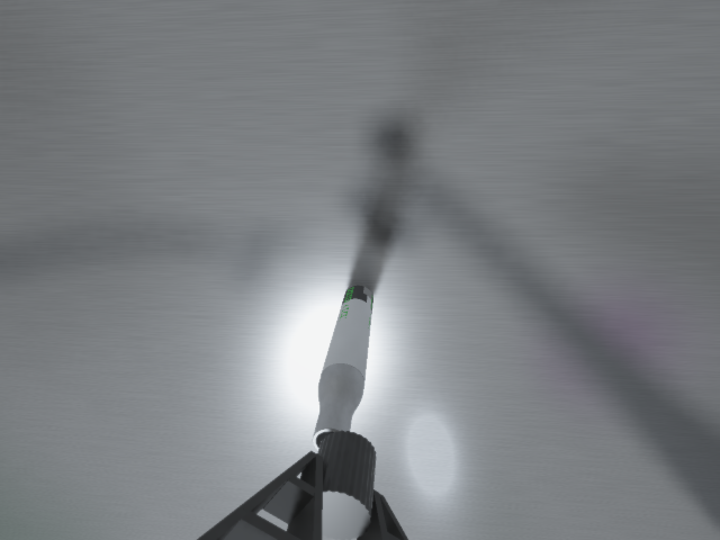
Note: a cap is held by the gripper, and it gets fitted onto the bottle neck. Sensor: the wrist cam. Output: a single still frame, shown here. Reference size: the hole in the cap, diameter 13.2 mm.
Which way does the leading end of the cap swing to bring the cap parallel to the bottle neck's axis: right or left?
left
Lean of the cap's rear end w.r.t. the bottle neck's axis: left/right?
left
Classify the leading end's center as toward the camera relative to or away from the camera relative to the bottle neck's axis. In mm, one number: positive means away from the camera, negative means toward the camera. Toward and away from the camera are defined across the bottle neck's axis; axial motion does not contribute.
-3
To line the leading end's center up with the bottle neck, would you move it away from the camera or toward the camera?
away
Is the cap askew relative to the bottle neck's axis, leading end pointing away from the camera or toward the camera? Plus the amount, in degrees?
away, 1°
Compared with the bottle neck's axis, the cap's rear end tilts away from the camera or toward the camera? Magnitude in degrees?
toward, 1°
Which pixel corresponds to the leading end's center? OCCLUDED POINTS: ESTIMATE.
(347, 453)
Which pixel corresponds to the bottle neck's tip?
(330, 442)
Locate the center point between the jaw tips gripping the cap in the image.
(341, 481)
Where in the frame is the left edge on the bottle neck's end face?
(312, 439)
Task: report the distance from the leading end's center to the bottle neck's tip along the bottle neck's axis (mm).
5 mm
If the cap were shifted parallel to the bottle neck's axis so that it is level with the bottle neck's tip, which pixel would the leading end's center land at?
(349, 438)
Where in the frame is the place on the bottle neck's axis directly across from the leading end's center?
(327, 457)
